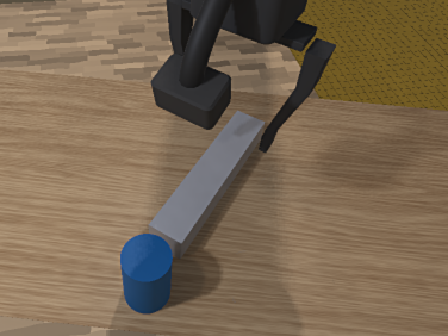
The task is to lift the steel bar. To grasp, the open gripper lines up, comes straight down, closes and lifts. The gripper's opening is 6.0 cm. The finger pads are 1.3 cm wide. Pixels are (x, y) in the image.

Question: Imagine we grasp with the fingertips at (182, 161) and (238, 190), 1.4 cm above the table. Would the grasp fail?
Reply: No.
